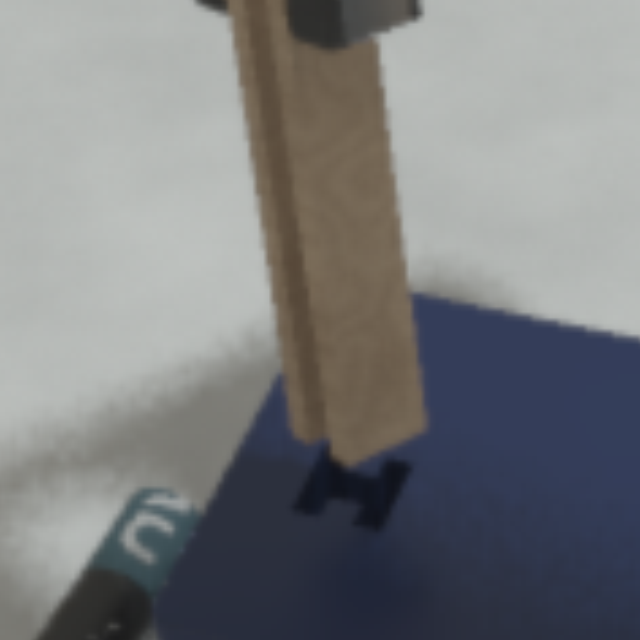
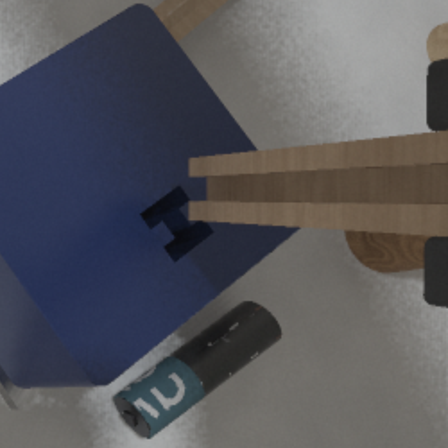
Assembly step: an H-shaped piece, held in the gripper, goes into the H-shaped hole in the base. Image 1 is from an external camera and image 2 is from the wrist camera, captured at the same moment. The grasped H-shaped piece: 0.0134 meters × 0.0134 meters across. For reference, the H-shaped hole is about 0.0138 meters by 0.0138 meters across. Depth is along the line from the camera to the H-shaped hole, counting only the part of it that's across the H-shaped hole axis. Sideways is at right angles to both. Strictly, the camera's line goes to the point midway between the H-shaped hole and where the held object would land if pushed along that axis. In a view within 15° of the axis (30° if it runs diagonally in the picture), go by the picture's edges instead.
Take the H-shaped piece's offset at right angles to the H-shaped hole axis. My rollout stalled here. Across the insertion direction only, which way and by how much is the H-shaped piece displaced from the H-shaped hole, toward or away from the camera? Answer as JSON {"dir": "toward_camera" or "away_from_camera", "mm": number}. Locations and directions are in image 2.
{"dir": "away_from_camera", "mm": 2.2}
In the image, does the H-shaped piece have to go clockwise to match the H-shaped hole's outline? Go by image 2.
No.
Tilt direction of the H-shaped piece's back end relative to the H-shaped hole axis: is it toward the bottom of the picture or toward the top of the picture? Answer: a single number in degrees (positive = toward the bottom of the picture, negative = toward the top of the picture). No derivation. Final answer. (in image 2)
12
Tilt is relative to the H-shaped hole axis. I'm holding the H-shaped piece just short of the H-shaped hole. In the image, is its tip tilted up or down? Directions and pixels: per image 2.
Up
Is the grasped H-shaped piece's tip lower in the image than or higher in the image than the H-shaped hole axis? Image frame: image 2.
Higher
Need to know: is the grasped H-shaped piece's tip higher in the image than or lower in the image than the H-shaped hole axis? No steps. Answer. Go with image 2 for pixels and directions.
Higher
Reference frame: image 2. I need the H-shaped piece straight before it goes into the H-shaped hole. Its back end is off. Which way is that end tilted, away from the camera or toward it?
Toward the camera.
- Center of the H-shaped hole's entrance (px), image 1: [352, 487]
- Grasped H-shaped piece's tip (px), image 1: [359, 432]
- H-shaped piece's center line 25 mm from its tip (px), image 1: [336, 268]
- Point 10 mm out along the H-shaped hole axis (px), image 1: [348, 438]
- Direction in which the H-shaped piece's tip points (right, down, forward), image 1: [0.12, 0.88, 0.47]
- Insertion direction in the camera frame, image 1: [0.06, 0.70, 0.71]
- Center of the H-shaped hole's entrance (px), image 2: [177, 223]
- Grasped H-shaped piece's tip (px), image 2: [219, 188]
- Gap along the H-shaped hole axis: 14.8 mm
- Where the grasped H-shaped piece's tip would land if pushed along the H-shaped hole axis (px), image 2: [177, 206]
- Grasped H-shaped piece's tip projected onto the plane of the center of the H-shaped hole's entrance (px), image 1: [366, 505]
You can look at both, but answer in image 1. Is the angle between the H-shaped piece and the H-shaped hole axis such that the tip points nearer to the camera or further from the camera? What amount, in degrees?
18° nearer
